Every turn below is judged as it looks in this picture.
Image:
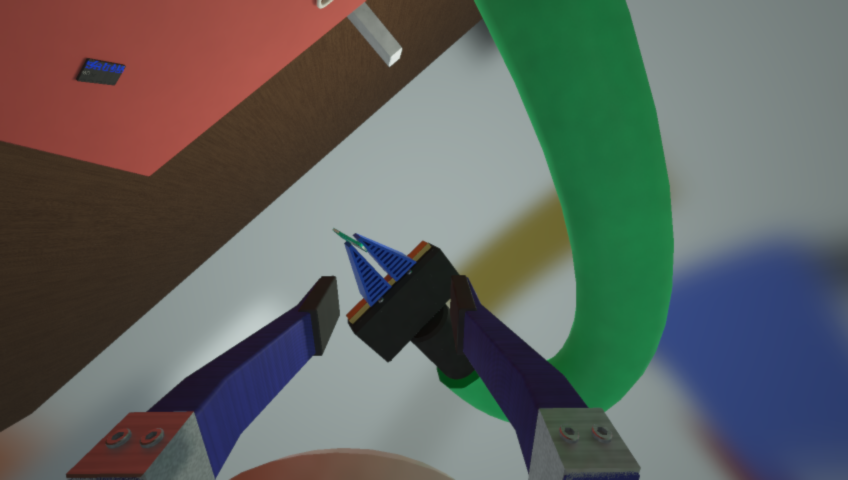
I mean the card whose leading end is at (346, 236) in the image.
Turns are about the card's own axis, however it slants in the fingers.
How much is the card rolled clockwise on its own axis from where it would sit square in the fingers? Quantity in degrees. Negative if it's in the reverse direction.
-15
